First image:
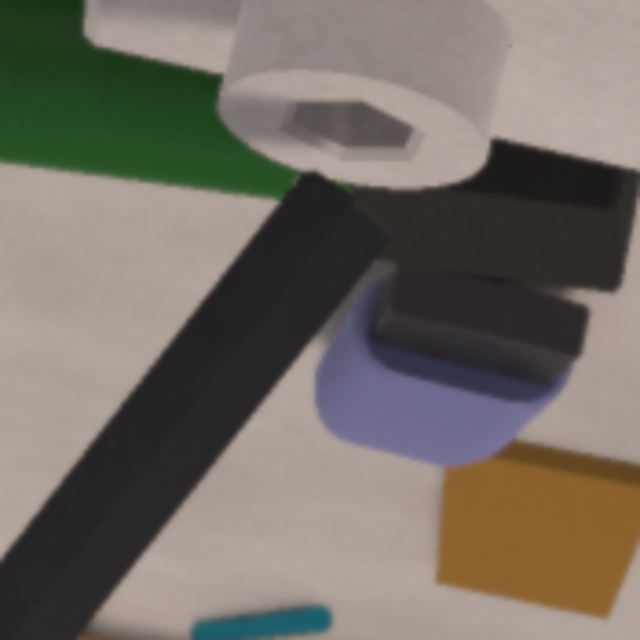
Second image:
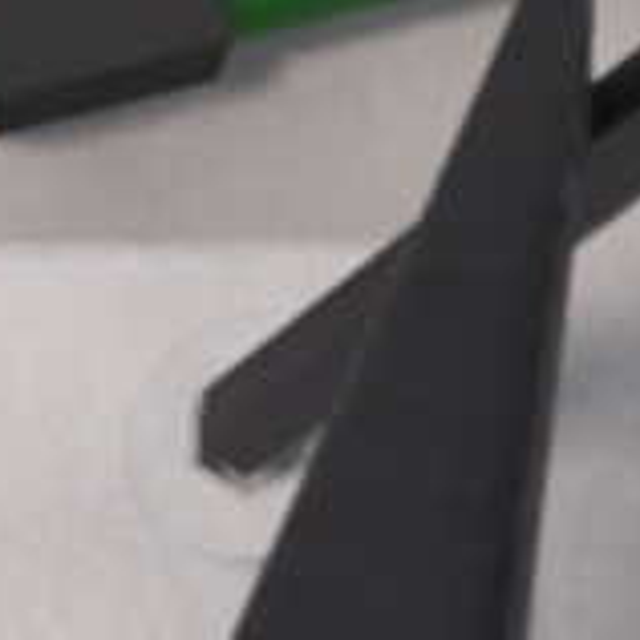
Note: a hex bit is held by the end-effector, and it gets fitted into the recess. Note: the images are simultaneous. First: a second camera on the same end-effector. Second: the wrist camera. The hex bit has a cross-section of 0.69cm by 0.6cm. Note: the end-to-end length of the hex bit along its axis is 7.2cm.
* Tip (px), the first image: (350, 199)
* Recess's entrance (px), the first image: (350, 131)
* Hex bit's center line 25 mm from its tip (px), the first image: (72, 554)
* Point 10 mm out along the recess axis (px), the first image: (312, 297)
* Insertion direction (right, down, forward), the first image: [0.25, -0.93, 0.26]
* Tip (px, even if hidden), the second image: (242, 425)
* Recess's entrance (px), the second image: (252, 430)
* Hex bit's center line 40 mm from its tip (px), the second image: (607, 149)
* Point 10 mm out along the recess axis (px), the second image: (263, 417)
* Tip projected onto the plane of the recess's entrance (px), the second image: (238, 430)
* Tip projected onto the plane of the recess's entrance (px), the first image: (365, 135)
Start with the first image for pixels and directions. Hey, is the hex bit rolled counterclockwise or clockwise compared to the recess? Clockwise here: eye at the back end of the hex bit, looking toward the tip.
Clockwise
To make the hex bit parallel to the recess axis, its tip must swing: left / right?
Left
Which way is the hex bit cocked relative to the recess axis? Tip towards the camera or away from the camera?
Towards
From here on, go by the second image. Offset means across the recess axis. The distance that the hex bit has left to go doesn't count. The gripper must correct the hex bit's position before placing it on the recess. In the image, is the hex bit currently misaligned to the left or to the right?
To the left
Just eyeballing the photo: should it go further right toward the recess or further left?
It should go further right.
